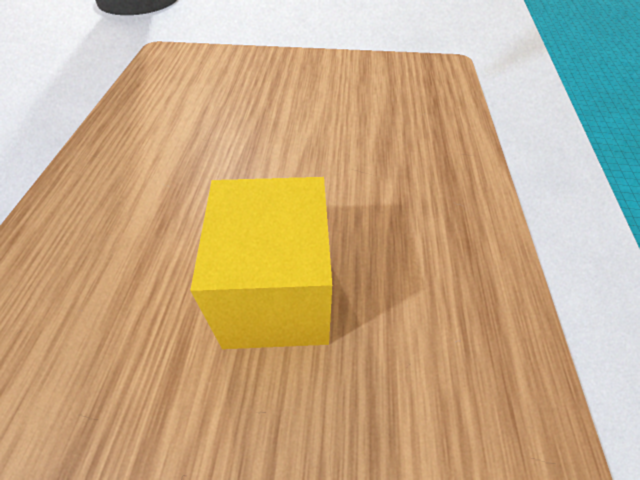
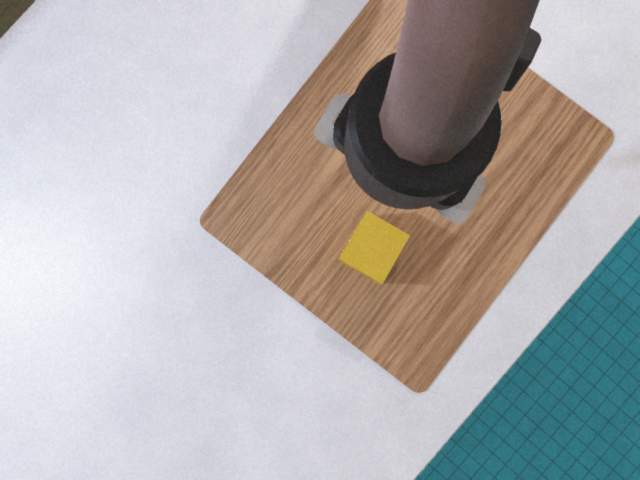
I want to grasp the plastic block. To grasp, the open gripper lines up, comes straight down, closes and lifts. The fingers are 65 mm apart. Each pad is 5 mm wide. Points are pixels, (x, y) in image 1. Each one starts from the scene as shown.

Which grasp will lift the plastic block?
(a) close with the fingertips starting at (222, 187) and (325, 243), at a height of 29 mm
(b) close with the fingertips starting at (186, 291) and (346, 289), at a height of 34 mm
(b)
